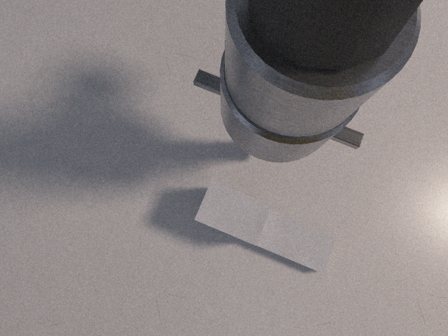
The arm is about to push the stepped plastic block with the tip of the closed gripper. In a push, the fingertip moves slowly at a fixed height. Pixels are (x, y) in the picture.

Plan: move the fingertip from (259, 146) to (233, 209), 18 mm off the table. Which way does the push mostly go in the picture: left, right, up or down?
down

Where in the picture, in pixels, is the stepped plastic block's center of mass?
(250, 221)

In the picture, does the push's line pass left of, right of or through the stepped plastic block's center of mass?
Left of it

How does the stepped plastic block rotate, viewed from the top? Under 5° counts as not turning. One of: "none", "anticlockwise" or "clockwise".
anticlockwise
